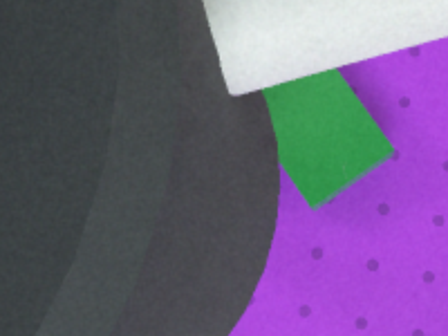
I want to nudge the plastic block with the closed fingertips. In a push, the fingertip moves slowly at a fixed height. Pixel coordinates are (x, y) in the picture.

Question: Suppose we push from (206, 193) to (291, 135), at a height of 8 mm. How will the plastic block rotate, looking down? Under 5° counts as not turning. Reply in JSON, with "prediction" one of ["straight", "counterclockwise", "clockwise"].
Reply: {"prediction": "straight"}
